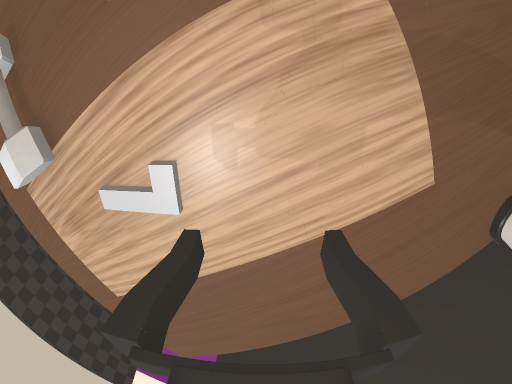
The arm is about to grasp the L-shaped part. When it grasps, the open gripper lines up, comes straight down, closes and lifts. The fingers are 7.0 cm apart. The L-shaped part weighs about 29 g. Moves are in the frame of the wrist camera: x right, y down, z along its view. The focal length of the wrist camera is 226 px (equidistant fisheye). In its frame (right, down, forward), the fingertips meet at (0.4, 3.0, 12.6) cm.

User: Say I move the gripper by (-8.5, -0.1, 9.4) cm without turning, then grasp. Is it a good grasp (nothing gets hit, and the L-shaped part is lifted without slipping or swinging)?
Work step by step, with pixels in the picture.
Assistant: Open fingertips: (146, 218) and (208, 221)
Their height above the table: 0.4 cm
Way in: clear.
Between the pads: nothing. They close 0.2 cm to the side of it.
Answer: No.
